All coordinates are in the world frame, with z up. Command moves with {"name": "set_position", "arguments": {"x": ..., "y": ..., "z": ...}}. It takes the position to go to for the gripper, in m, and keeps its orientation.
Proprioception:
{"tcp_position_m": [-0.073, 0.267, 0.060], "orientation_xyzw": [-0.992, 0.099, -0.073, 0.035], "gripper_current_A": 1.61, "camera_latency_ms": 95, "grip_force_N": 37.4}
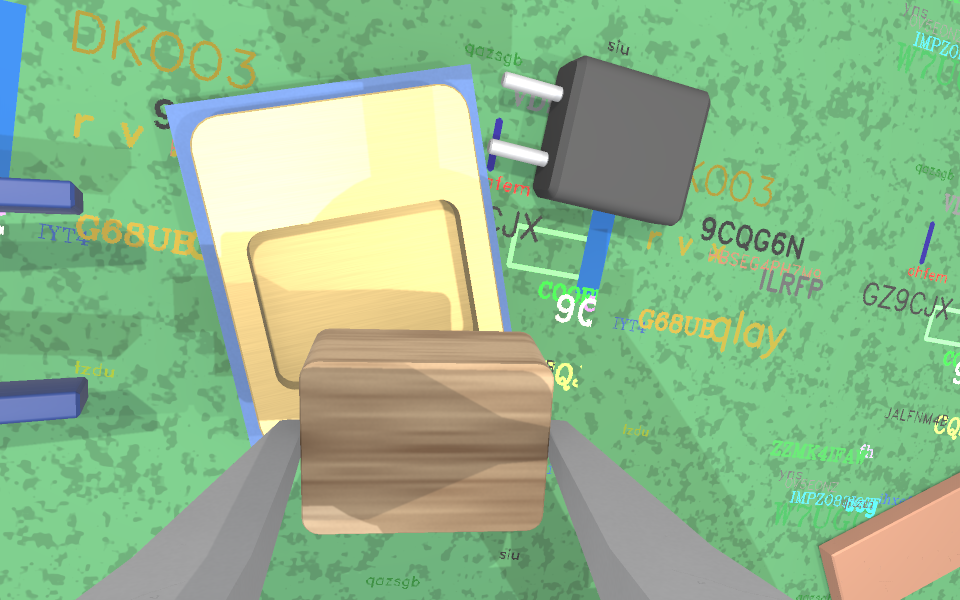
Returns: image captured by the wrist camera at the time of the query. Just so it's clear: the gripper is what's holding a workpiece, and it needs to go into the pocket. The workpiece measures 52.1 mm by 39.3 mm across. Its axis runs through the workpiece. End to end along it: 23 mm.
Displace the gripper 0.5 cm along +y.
{"name": "set_position", "arguments": {"x": -0.073, "y": 0.272, "z": 0.060}}
